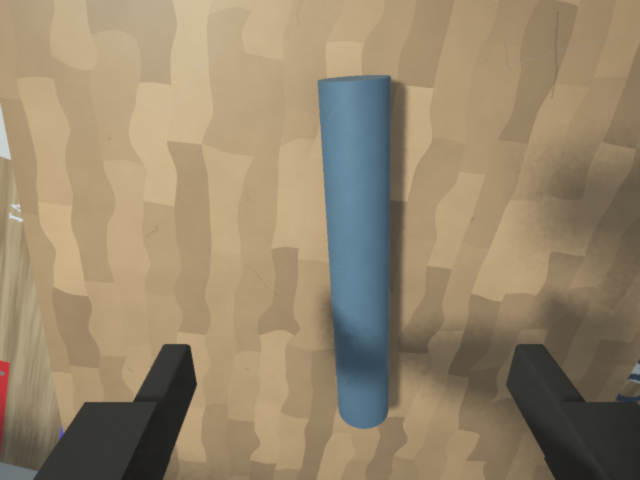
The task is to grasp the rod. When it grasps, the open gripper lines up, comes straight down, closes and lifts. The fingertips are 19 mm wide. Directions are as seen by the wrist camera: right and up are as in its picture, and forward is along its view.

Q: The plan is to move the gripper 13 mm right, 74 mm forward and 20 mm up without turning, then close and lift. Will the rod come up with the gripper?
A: No.

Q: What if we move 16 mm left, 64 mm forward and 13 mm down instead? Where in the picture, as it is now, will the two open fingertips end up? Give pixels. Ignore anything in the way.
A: [202, 351] and [415, 350]

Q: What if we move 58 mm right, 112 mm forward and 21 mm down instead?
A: [346, 341] and [518, 341]

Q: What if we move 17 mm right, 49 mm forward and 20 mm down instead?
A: [266, 373] and [497, 373]

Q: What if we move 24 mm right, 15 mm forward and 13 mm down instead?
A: [271, 386] and [554, 386]

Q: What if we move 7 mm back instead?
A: [188, 369] and [518, 369]

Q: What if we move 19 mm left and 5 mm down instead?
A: [137, 378] and [450, 378]

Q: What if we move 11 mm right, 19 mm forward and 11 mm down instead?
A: [239, 375] and [514, 375]

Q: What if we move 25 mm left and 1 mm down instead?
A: [121, 366] and [435, 366]
